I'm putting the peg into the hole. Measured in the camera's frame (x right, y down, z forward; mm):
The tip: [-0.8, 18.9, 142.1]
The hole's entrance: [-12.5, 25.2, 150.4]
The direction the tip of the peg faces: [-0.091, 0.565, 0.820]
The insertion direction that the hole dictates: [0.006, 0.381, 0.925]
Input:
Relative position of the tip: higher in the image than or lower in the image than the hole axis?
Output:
higher
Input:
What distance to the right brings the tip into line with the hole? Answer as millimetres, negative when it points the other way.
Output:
-11.8
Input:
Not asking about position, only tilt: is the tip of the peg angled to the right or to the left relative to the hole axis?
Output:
left
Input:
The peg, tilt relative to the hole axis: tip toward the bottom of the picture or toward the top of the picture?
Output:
down
